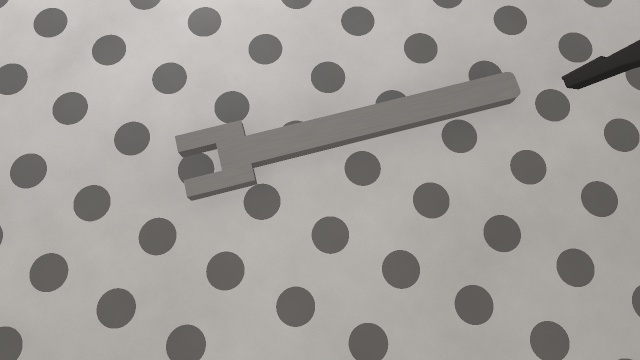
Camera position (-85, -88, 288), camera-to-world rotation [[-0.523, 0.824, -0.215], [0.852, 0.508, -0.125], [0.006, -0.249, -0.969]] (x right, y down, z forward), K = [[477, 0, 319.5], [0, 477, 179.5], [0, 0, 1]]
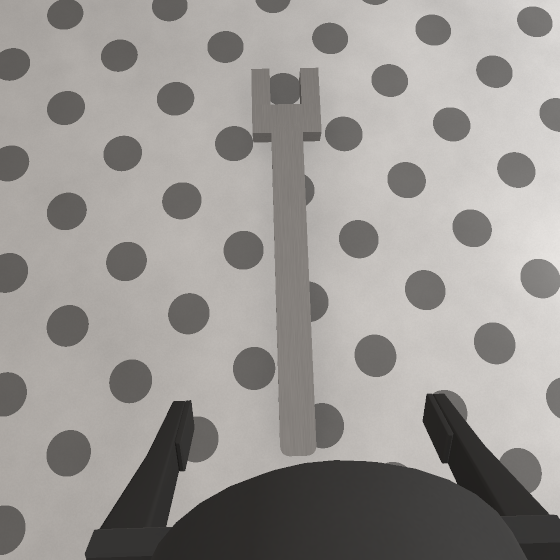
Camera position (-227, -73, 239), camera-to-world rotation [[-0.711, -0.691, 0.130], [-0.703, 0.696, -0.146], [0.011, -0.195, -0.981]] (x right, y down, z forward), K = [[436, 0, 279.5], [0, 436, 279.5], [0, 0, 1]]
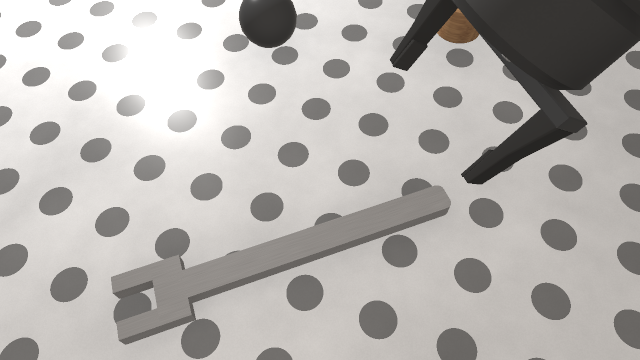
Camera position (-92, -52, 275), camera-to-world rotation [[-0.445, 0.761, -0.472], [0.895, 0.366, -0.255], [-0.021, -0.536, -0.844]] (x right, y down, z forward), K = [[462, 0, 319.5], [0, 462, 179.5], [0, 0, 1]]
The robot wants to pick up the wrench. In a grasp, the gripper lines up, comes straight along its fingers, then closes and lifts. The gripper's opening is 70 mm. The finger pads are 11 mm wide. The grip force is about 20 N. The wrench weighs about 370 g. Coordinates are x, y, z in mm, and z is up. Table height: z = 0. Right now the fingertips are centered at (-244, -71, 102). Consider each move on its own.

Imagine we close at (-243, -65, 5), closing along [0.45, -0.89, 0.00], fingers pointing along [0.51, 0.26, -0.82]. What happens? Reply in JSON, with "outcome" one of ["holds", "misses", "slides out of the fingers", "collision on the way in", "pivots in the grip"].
{"outcome": "collision on the way in"}

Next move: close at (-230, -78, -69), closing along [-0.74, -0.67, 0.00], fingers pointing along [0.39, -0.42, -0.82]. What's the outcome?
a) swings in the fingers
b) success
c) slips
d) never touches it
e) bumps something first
e

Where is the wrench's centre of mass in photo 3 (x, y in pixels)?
(276, 256)

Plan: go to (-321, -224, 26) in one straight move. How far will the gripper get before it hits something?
About 158 mm

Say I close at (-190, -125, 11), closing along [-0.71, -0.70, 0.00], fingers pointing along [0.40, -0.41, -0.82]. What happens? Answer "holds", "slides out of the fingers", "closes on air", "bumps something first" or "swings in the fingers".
holds

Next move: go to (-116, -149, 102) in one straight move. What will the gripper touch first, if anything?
Nothing

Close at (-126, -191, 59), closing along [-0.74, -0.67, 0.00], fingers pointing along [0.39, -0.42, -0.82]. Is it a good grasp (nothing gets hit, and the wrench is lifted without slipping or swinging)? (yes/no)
no

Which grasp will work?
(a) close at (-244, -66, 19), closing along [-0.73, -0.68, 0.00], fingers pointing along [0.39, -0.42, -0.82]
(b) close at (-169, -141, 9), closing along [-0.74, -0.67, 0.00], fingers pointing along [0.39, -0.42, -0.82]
(b)

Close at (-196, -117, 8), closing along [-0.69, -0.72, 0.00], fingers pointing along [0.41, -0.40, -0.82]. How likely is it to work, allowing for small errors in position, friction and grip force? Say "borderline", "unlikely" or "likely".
likely
